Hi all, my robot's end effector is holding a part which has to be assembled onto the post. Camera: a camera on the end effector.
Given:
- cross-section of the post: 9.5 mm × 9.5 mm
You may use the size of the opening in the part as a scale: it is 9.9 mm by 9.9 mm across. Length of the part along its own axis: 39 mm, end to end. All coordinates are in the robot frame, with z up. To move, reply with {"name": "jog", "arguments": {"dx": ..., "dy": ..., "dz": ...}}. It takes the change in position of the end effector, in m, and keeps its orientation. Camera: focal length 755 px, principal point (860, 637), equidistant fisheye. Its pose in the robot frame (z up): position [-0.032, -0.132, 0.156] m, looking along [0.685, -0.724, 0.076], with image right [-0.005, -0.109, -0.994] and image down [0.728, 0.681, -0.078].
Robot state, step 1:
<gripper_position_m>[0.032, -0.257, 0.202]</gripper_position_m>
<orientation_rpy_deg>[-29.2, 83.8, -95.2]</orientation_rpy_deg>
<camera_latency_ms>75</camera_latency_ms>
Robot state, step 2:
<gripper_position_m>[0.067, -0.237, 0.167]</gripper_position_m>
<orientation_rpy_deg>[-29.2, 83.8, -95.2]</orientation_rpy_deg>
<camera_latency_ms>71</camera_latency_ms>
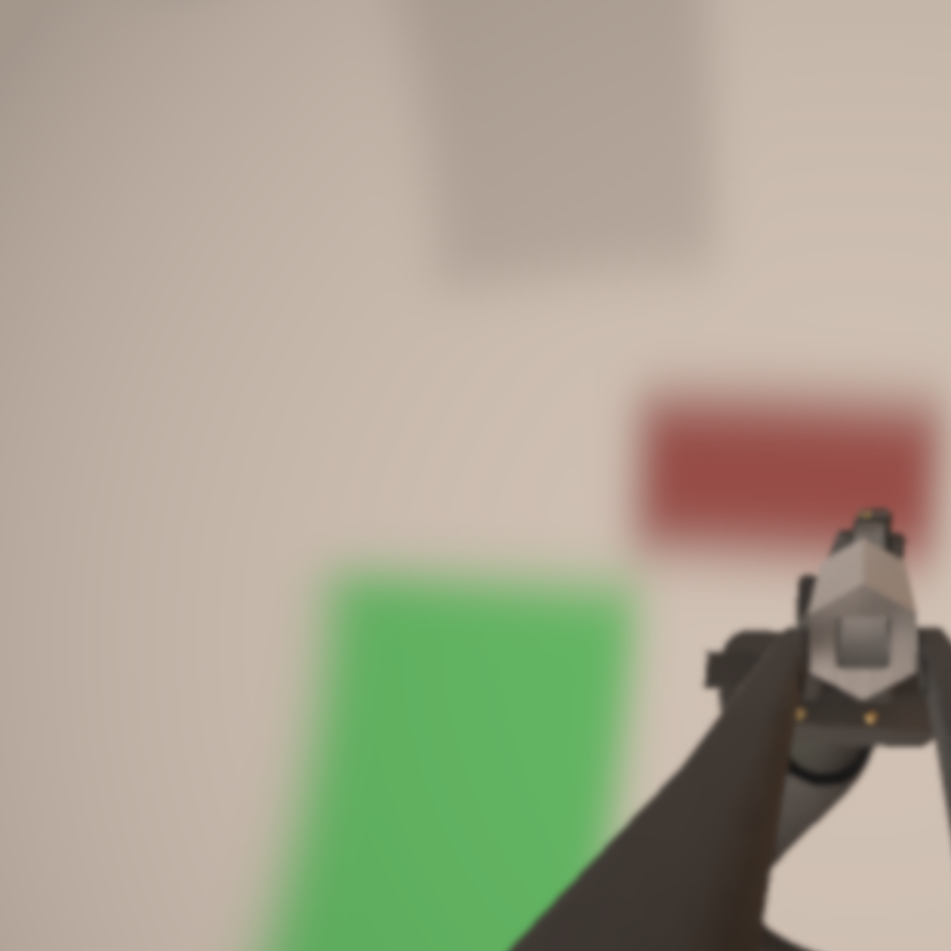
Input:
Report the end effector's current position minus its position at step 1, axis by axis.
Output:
[0.035, 0.020, -0.035]
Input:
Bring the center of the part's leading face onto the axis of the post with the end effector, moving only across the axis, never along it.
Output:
{"name": "jog", "arguments": {"dx": -0.001, "dy": -0.001, "dz": 0.001}}
